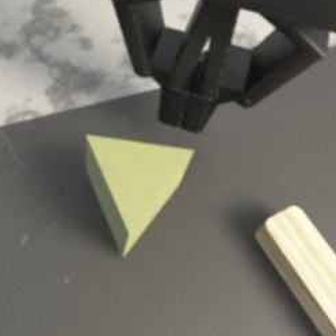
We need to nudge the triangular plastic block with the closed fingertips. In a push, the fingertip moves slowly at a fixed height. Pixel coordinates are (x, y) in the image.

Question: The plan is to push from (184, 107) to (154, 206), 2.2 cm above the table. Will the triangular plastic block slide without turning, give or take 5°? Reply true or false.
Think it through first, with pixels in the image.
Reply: In the image, it goes mostly down.
The center of mass is at (132, 188).
The push's line passes right of the center of mass.
Pushing down, right of the center of mass, turns it clockwise.
Answer: false
